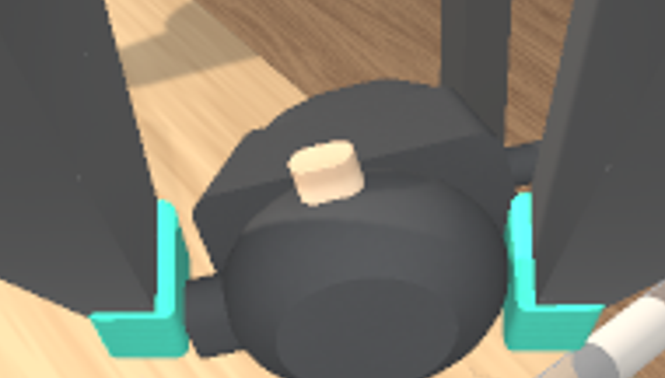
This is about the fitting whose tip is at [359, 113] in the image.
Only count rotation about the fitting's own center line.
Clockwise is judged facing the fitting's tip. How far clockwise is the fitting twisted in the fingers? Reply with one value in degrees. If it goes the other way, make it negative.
+15

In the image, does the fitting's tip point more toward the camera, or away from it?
away
